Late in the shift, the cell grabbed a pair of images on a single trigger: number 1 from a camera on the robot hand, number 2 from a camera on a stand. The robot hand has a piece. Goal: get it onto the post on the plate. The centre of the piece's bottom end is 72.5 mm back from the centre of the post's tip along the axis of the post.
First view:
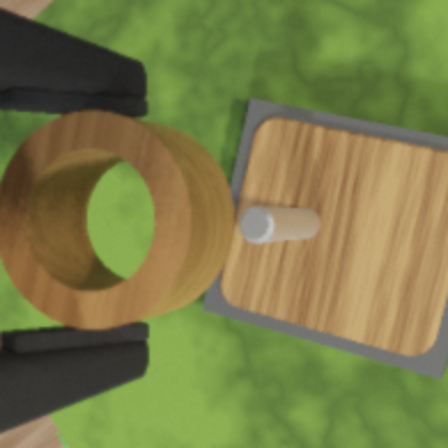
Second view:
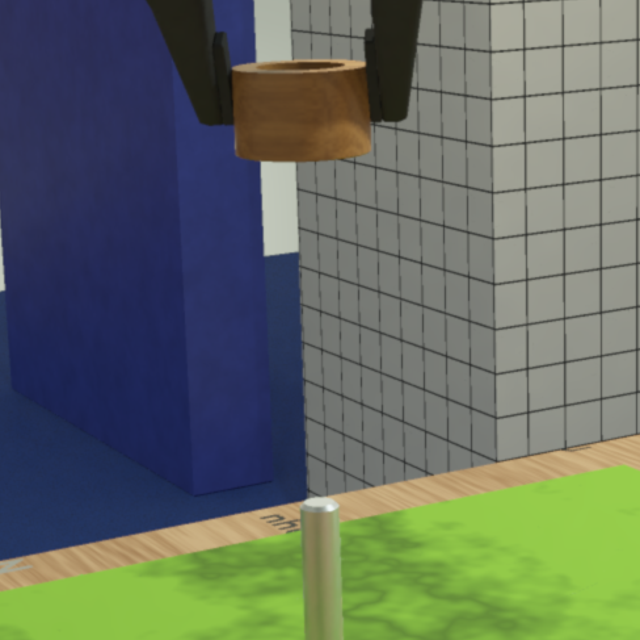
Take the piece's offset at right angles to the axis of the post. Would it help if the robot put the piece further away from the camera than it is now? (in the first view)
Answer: Yes
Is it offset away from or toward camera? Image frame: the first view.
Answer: Toward
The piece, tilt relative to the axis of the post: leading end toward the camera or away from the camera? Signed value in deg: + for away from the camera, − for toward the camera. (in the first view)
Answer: 0
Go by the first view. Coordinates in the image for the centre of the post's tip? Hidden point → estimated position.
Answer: (254, 224)
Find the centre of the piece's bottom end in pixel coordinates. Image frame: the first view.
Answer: (143, 219)
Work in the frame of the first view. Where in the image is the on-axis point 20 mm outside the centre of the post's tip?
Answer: (226, 225)
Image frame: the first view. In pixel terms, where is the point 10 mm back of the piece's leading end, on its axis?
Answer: (113, 219)
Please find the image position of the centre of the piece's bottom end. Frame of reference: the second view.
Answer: (303, 152)
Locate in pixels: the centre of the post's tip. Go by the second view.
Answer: (319, 501)
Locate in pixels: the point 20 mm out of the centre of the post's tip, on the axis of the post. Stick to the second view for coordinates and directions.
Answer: (315, 409)
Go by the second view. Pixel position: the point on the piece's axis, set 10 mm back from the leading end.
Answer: (301, 103)
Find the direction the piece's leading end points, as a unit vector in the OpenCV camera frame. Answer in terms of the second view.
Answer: [0.03, 0.97, 0.23]
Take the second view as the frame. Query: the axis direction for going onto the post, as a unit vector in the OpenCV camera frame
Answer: [0.03, 0.97, 0.23]
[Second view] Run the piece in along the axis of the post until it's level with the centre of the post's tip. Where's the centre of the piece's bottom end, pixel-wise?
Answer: (315, 495)
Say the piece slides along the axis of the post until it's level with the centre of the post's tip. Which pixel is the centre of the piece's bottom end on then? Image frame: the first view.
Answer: (275, 218)
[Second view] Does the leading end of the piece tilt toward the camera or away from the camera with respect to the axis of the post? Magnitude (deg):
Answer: 0 degrees
